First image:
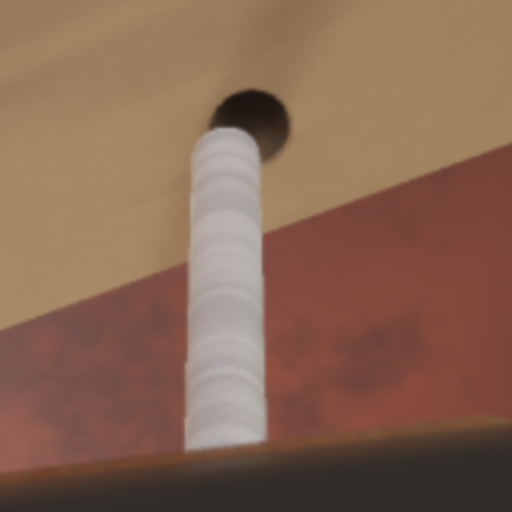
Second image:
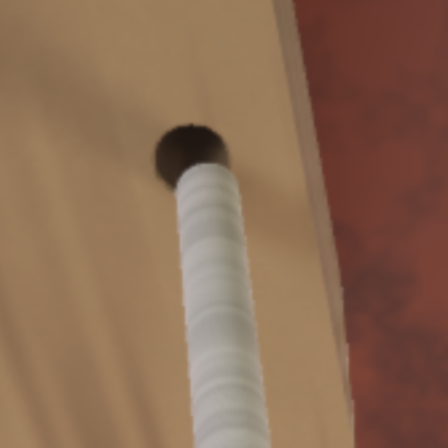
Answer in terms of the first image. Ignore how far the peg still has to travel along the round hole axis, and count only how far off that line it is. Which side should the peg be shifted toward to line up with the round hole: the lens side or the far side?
the lens side
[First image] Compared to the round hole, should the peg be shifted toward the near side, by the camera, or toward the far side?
Toward the near side, 1.4 mm.
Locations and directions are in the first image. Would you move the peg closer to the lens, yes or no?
Yes
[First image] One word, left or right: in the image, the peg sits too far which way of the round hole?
left
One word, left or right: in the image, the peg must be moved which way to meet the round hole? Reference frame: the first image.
right
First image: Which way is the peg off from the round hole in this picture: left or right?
left
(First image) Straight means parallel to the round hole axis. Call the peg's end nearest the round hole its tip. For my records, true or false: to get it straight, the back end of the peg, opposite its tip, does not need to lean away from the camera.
True
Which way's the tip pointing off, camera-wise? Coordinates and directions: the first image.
Toward the camera.
